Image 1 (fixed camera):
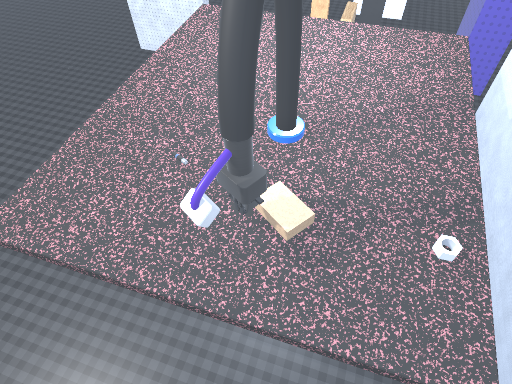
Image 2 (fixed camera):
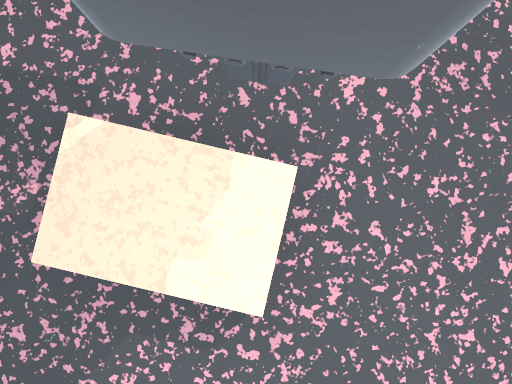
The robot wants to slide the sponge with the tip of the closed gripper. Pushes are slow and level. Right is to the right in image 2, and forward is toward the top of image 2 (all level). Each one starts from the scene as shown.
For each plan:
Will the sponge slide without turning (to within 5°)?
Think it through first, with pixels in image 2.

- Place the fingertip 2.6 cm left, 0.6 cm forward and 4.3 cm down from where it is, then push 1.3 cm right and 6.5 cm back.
Center of mass: [171, 213]
Path: [208, 75] to [233, 205]
Looking along the push, its line passes 2.9 cm left of the center of mass.
Pushing on the left turns it clockwise.
Answer: No.

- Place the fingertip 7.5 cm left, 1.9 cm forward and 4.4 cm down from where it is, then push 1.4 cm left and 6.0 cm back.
Center of mass: [171, 213]
Path: [112, 49] to [83, 168]
Looking along the push, its line passes 5.1 cm right of the center of mass.
Pushing on the right turns it counterclockwise.
Answer: No.

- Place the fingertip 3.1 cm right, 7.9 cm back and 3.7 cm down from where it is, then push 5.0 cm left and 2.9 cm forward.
Center of mass: [171, 213]
Path: [326, 245] to [222, 185]
Looking along the push, its line passes 2.3 cm right of the center of mass.
Pushing on the right turns it counterclockwise.
Answer: No.
